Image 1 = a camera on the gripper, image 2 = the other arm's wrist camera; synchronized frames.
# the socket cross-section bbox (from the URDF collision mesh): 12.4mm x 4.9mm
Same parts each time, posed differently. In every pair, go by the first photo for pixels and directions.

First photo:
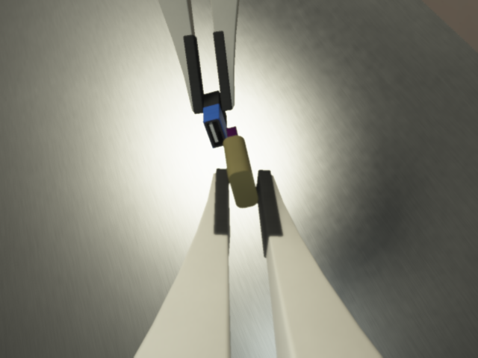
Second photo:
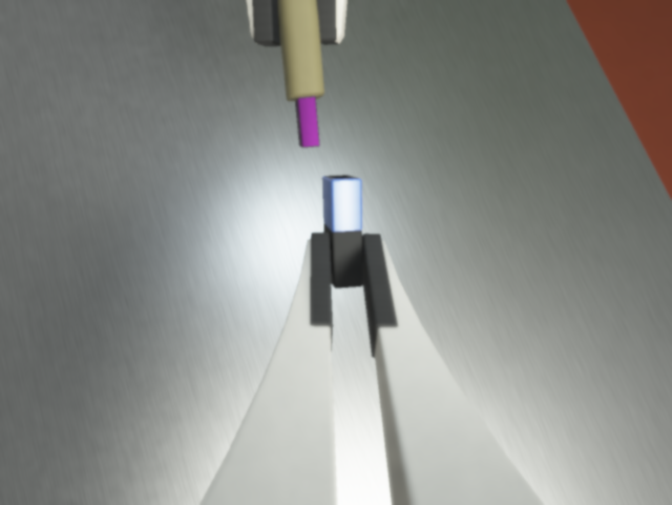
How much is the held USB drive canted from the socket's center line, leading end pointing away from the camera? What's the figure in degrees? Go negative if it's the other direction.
1
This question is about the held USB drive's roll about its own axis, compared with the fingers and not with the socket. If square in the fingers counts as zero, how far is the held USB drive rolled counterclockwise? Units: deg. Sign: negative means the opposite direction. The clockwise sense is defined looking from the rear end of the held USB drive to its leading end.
15
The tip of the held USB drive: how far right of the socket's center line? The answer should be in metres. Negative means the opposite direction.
0.0079
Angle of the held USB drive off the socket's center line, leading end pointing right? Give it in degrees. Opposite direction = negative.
-3
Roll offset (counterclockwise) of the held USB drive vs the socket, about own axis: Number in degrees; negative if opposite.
-3

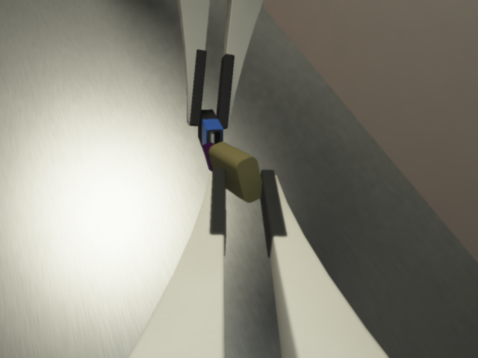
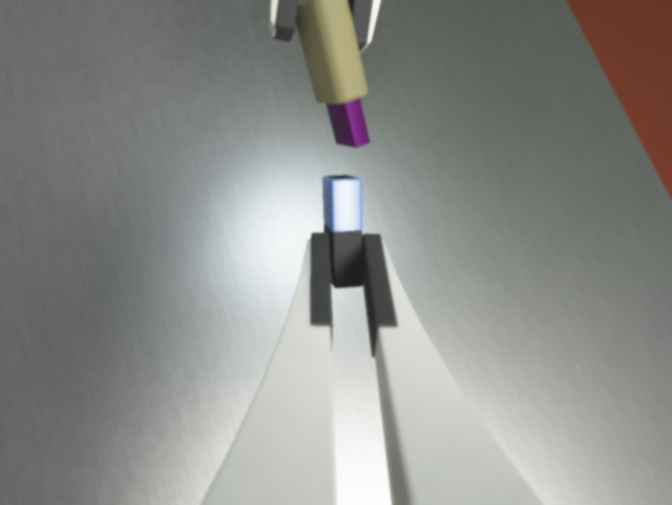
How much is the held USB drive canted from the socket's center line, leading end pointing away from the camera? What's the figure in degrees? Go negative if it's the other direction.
3
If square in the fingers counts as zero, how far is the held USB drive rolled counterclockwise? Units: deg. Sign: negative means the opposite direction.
18
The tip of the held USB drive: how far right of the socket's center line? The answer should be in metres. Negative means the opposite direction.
-0.0040
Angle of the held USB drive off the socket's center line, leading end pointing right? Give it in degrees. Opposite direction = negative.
-17
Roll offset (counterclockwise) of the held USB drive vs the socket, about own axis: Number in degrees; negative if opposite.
14

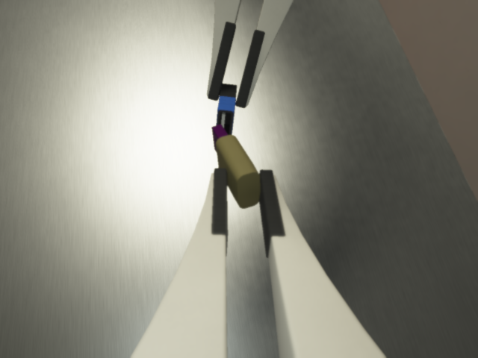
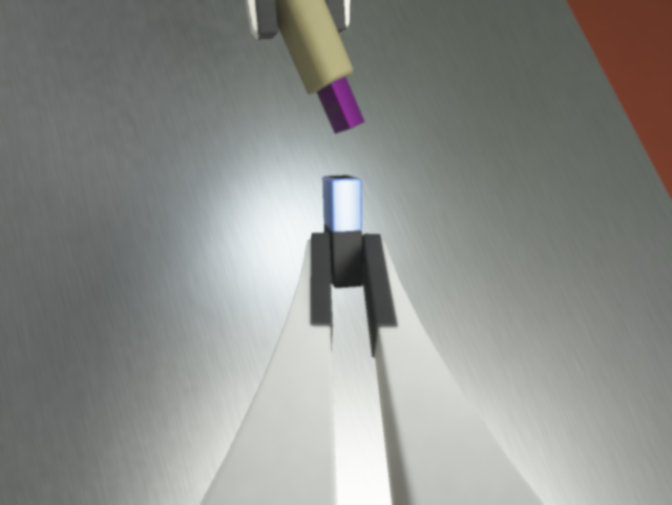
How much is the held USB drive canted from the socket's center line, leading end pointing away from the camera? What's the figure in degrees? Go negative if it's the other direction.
-1
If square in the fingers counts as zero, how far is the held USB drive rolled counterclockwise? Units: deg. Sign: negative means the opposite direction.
7
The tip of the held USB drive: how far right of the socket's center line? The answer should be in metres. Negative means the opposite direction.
-0.0024
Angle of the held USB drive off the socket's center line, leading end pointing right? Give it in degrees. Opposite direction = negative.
-23
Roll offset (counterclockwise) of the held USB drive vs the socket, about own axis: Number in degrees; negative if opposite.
10
